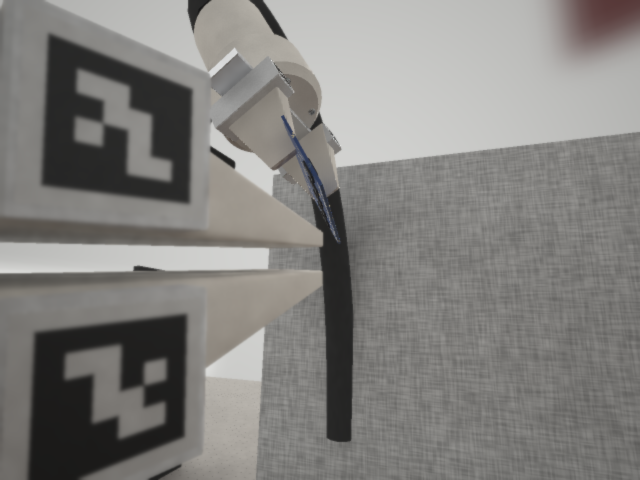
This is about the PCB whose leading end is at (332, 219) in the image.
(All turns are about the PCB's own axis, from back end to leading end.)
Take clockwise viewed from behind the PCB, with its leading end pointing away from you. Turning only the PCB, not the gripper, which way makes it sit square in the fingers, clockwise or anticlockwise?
clockwise
